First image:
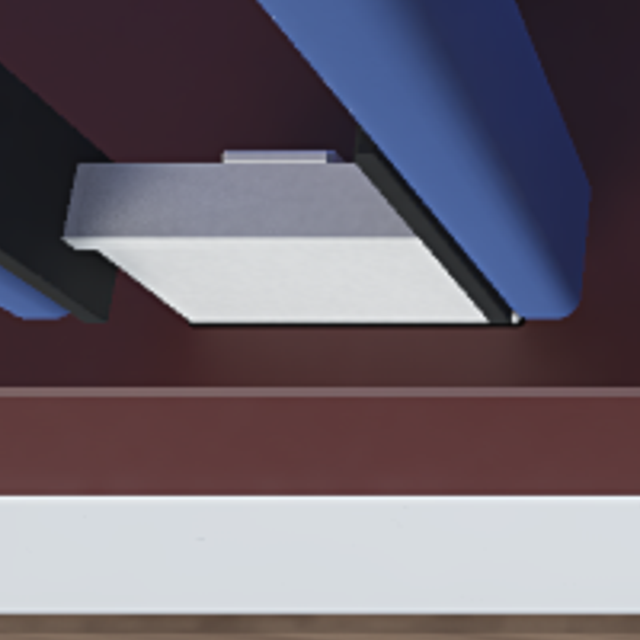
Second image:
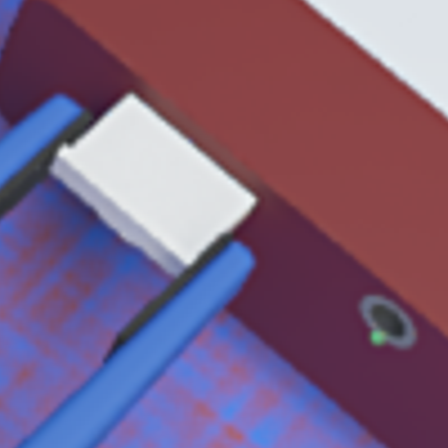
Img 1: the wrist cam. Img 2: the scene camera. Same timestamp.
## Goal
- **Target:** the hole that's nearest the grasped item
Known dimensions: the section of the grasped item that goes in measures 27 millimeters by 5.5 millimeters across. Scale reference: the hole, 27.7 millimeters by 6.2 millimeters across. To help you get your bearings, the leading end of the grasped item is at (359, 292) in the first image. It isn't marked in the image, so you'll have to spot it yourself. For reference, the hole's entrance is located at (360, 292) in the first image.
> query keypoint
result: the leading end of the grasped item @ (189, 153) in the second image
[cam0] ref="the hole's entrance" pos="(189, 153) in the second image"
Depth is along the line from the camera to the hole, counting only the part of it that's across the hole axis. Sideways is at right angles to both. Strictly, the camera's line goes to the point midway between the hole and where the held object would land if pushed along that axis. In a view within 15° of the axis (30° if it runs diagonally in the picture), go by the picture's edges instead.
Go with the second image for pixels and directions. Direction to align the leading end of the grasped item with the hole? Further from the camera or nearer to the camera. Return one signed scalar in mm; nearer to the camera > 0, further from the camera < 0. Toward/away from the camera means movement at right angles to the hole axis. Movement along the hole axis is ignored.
0.0
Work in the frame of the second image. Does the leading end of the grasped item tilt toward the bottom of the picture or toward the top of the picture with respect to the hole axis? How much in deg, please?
0 degrees
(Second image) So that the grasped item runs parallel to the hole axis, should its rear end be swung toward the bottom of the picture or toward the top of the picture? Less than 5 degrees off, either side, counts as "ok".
ok
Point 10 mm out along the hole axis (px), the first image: (311, 243)
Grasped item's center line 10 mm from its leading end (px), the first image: (310, 243)
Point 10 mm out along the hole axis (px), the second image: (150, 189)
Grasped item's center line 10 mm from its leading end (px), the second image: (150, 190)
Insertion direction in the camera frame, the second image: [0.72, -0.61, 0.33]
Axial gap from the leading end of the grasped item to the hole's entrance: 0.2 mm
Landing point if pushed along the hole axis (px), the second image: (189, 153)
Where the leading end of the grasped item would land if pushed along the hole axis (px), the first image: (360, 292)
